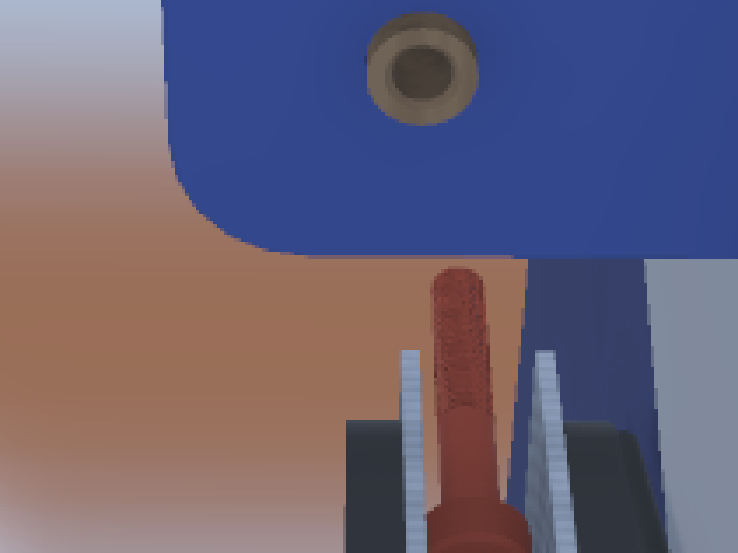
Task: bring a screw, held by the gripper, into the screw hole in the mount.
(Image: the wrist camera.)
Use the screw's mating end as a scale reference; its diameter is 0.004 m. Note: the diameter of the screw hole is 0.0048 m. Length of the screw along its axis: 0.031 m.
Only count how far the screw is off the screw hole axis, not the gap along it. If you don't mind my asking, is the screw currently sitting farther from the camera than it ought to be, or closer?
farther
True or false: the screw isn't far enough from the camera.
False
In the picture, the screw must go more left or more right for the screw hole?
More left
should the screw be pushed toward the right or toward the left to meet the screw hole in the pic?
toward the left
